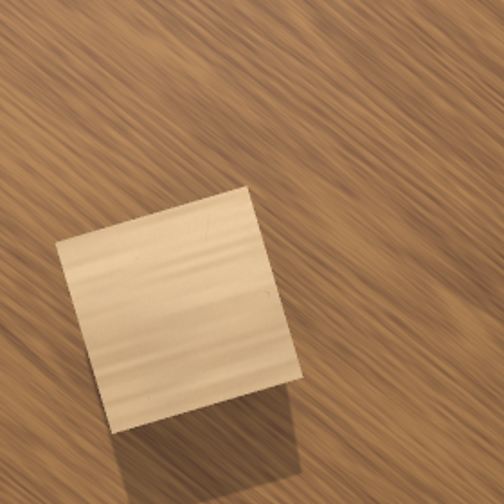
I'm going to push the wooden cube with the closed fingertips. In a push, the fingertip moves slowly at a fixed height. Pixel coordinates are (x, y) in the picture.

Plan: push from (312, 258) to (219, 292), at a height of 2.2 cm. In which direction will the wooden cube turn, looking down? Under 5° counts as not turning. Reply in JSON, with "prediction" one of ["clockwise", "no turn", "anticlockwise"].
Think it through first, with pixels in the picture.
In the picture, it goes mostly left.
The center of mass is at (181, 305).
The push's line passes through the center of mass.
Pushing left, through the center of mass, slides it with almost no turn.
Answer: {"prediction": "no turn"}
